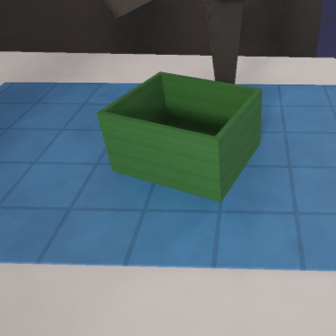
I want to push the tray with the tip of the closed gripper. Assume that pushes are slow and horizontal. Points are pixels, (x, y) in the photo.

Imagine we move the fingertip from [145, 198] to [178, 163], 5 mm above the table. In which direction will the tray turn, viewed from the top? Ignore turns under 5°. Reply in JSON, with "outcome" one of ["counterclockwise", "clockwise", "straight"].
{"outcome": "straight"}
